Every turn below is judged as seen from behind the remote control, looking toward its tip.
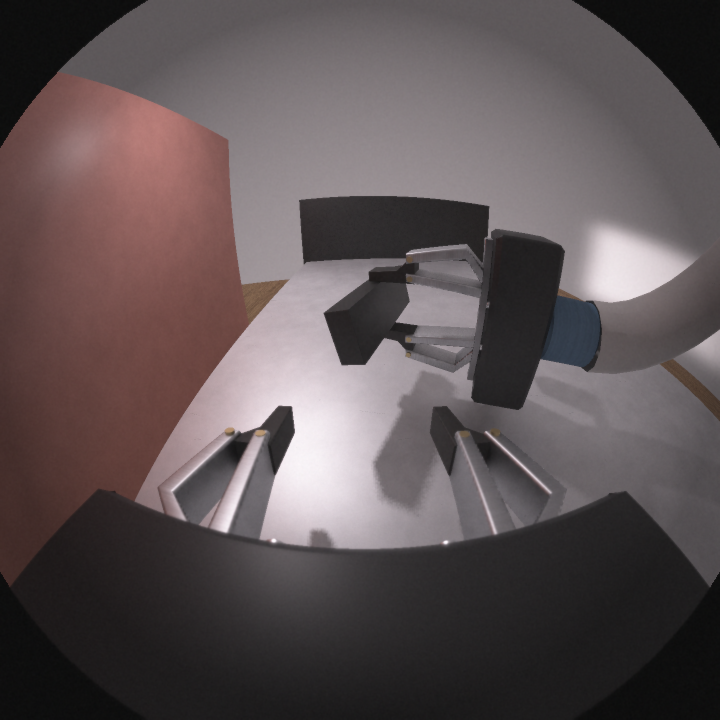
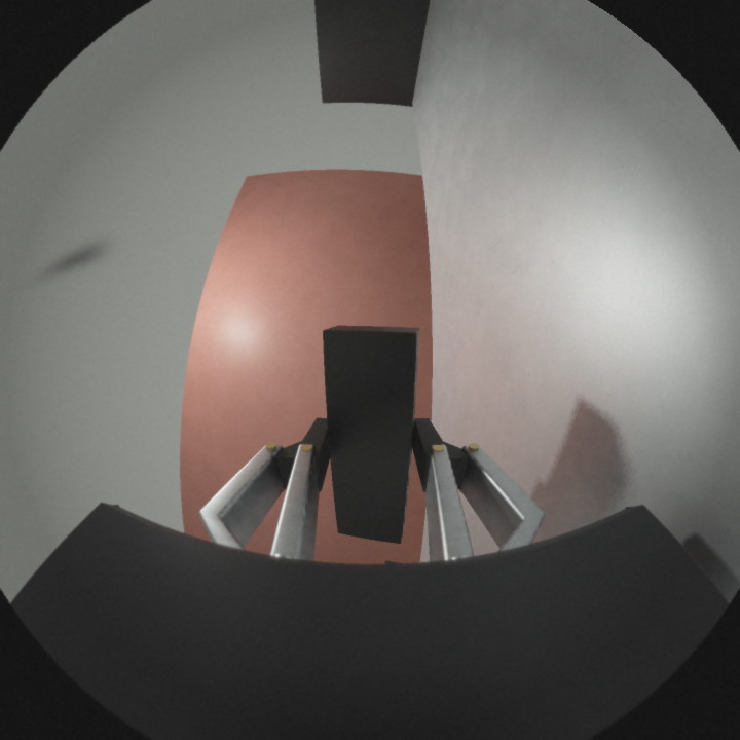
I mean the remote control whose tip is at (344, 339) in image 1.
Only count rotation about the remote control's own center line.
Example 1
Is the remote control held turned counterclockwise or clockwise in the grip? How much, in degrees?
clockwise, 12 degrees
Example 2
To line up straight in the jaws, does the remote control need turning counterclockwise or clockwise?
counterclockwise
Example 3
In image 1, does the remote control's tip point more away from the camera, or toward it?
toward
